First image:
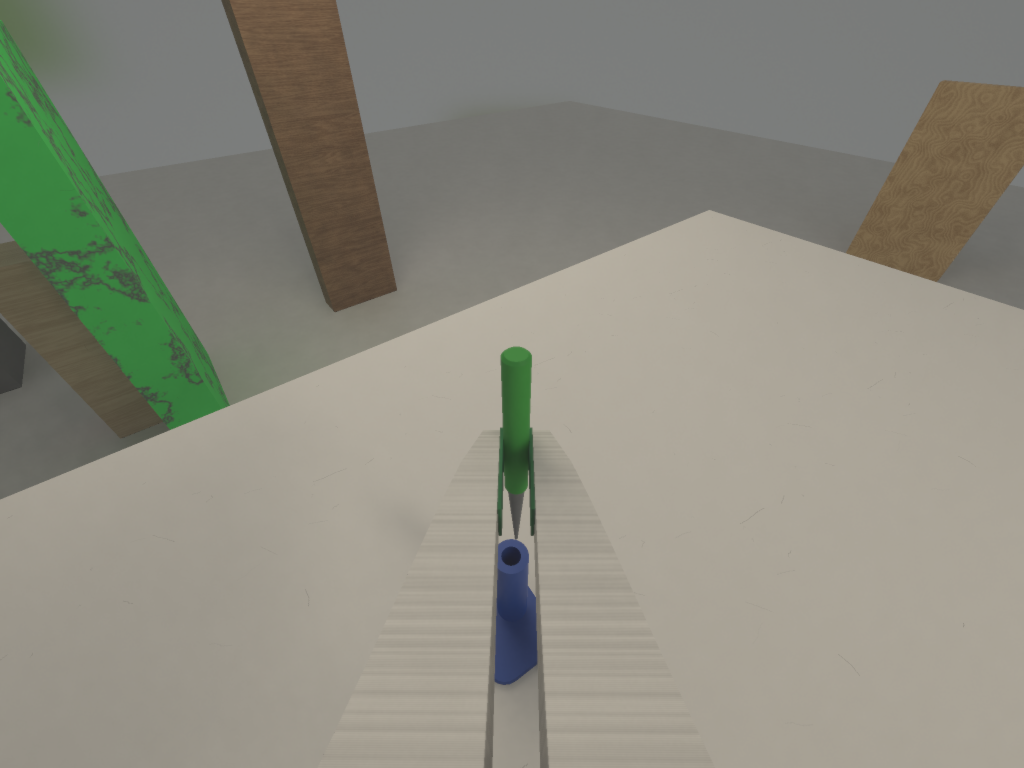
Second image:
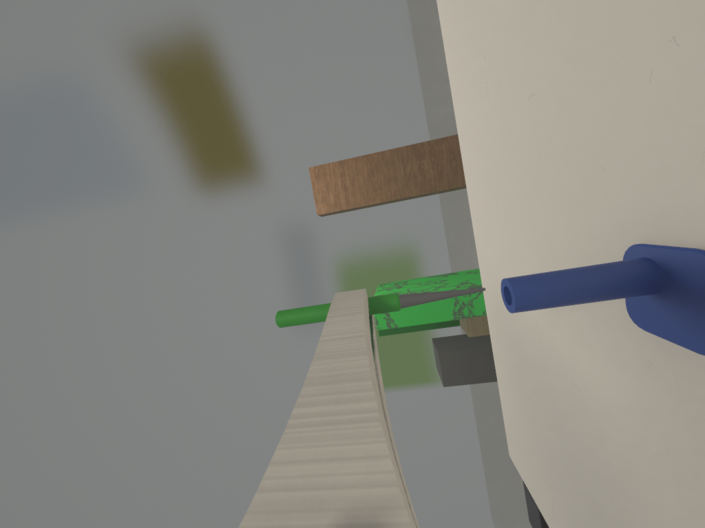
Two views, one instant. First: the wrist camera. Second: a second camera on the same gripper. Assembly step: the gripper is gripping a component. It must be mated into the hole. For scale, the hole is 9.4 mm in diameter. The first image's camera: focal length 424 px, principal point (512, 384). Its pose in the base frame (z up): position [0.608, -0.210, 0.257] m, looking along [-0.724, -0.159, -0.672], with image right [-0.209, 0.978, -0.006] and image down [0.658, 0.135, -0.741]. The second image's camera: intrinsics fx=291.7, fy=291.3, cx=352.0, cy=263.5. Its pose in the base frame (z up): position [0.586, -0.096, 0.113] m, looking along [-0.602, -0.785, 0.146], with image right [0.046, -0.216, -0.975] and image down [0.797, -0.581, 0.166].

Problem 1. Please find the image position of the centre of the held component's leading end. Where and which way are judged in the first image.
(516, 538)
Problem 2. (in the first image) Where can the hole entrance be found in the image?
(511, 556)
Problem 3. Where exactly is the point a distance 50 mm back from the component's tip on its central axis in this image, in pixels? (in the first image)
(516, 473)
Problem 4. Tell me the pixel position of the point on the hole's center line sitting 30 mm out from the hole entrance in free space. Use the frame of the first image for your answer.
(510, 522)
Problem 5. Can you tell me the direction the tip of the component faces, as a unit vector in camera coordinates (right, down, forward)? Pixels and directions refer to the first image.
[0.01, 0.74, 0.67]
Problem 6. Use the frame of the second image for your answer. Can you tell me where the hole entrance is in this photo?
(507, 295)
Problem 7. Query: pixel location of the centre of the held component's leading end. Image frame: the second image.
(485, 289)
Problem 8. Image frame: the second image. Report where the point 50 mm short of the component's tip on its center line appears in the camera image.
(384, 303)
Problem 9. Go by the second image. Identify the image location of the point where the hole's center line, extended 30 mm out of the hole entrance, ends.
(444, 304)
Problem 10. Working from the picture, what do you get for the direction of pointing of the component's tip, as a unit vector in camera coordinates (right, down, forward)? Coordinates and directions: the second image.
[0.98, -0.17, -0.15]
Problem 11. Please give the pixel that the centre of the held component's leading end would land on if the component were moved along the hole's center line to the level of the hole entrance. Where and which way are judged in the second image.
(504, 286)
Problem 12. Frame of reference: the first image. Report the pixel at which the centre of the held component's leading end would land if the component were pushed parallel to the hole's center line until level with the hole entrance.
(516, 547)
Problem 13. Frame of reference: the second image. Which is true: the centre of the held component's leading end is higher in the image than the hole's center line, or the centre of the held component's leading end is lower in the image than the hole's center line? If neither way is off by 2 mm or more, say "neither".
Higher
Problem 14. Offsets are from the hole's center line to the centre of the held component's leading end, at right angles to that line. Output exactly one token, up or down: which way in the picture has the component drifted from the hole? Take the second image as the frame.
up
